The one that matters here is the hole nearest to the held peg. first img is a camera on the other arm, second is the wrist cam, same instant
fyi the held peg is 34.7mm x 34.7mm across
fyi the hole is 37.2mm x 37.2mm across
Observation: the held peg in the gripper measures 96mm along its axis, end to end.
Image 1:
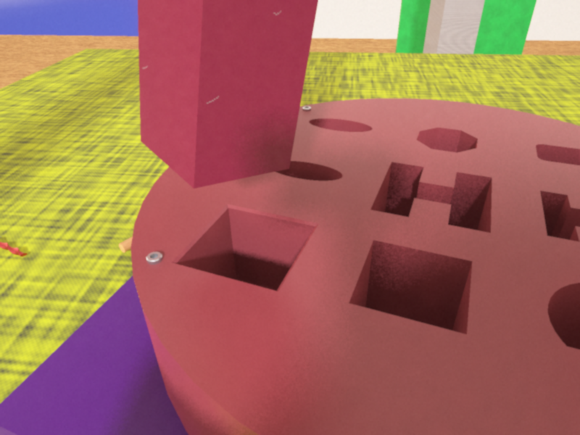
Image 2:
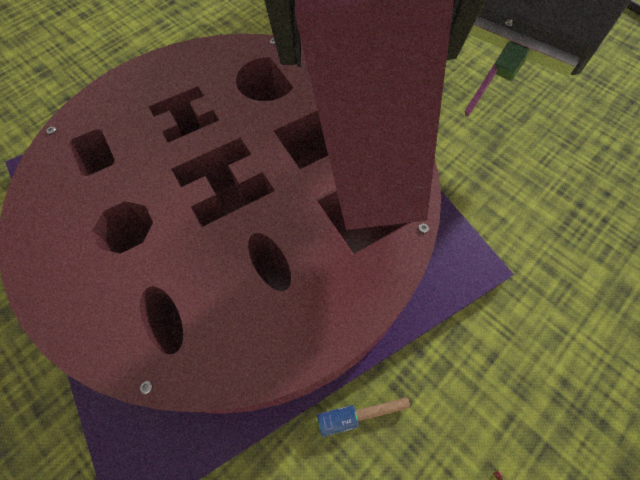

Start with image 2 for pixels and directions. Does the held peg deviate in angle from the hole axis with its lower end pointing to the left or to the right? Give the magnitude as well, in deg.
10° right
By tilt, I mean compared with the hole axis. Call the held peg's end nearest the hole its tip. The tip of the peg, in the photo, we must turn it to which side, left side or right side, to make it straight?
left
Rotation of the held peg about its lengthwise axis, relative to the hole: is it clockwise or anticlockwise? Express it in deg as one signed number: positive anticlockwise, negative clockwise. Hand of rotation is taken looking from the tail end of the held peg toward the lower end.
-29
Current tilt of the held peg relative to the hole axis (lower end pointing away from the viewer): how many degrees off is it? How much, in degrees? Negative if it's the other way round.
-1
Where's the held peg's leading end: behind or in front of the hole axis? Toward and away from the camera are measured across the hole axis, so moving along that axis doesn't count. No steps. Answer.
In front
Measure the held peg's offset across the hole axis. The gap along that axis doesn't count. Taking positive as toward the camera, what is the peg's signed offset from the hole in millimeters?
+8.0 mm
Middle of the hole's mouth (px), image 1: (249, 241)
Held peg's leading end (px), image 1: (214, 154)
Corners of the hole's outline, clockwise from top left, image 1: (228, 205), (315, 224), (276, 288), (175, 261)
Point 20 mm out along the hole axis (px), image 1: (245, 193)
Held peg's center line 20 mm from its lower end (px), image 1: (219, 93)
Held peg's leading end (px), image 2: (381, 192)
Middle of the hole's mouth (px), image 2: (364, 209)
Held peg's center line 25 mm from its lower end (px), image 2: (379, 156)
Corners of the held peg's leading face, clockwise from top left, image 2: (341, 168), (414, 158), (427, 220), (346, 229)
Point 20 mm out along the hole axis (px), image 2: (367, 189)
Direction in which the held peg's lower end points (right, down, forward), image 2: [0.17, 0.48, 0.86]
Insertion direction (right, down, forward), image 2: [0.01, 0.43, 0.90]
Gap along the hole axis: 32.0 mm
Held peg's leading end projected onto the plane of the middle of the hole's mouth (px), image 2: (373, 225)
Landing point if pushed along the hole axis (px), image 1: (224, 234)
